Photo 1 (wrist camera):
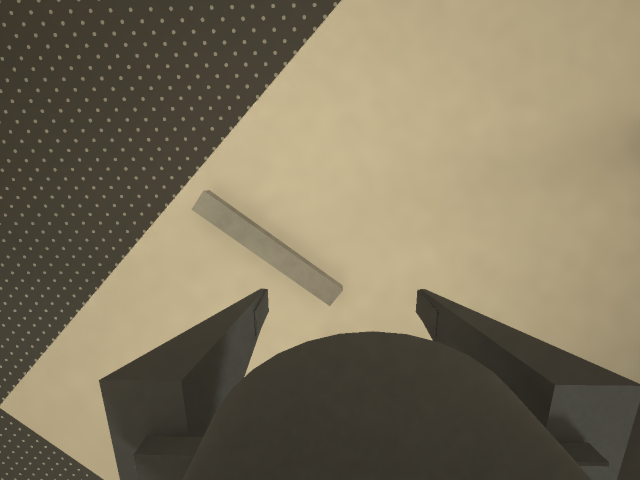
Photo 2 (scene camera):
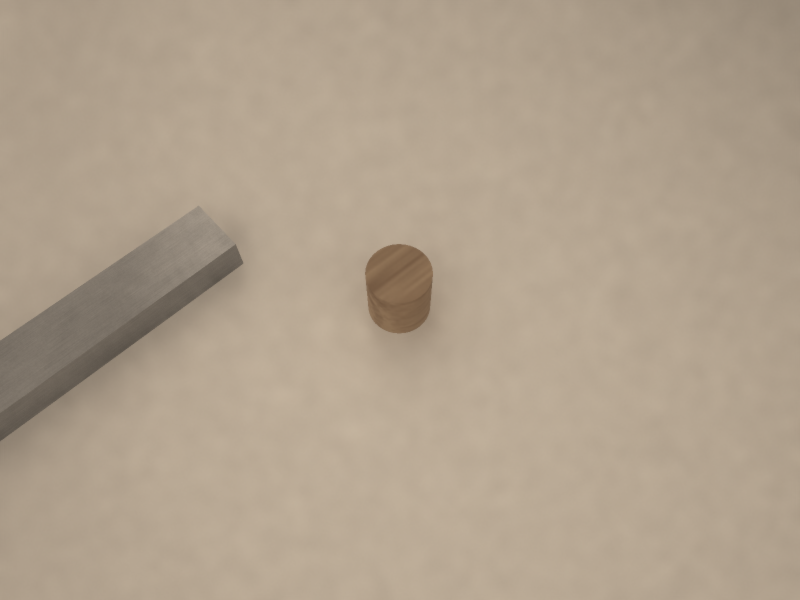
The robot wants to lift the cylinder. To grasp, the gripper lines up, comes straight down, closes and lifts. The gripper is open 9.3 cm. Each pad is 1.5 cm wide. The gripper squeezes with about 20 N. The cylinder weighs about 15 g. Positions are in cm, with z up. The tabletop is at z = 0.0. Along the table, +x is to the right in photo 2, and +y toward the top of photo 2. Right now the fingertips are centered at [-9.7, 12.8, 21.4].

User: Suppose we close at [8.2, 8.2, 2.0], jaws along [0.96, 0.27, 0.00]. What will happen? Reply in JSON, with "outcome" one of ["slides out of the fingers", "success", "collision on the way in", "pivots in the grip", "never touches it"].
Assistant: {"outcome": "success"}
